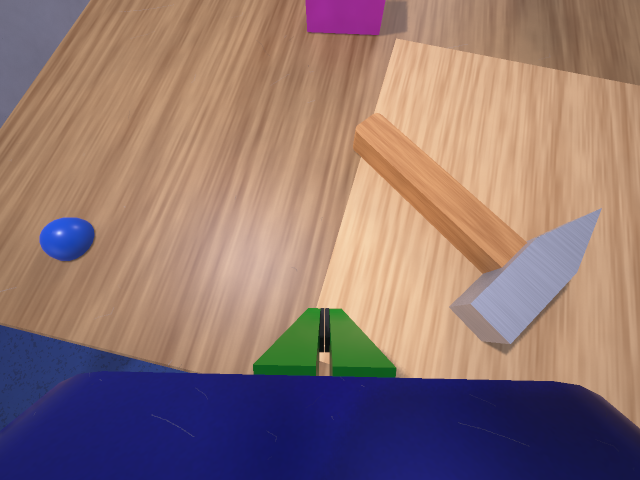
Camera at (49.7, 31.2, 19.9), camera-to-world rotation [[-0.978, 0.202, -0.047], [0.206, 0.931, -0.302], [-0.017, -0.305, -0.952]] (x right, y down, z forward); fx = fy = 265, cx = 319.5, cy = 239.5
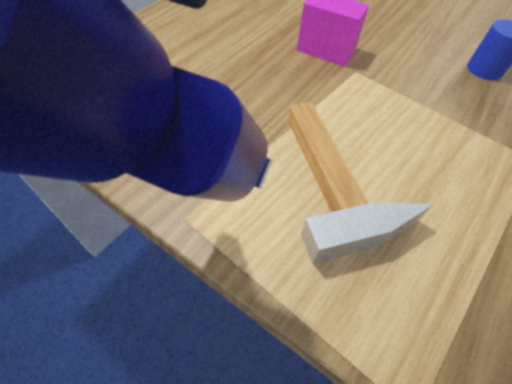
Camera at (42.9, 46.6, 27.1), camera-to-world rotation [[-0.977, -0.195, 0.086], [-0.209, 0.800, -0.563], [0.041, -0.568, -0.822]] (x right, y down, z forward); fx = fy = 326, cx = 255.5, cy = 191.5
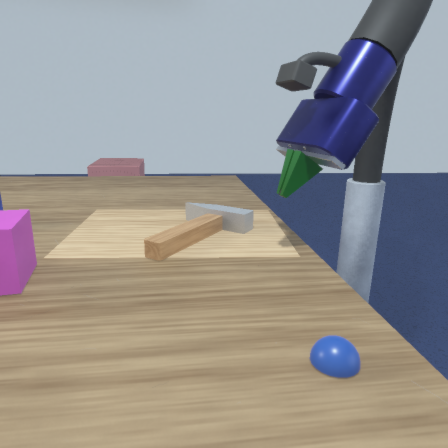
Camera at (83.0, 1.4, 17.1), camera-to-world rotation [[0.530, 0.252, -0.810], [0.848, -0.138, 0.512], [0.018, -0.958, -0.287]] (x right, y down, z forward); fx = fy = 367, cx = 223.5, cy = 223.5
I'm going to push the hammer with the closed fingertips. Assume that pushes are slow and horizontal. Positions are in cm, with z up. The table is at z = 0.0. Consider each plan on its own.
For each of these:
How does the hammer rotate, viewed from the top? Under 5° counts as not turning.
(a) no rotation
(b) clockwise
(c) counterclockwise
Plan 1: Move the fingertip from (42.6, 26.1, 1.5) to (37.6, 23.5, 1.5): b
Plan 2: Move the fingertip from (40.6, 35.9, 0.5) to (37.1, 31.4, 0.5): a
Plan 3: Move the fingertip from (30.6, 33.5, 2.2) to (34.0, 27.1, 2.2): c
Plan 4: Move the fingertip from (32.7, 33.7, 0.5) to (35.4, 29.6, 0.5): c
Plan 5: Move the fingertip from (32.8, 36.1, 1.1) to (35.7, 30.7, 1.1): a
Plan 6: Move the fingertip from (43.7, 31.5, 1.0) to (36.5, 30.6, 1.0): c
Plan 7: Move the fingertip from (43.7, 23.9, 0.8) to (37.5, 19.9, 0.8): b
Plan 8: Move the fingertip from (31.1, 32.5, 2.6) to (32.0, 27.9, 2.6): c
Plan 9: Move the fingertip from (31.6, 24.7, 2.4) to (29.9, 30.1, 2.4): b
